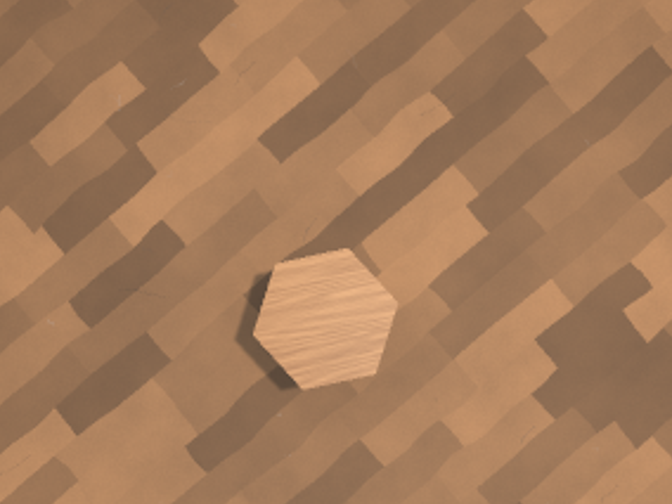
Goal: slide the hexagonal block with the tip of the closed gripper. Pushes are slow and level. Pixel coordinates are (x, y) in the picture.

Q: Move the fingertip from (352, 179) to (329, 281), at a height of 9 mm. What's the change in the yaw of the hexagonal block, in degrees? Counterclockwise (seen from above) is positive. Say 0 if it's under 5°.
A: 0
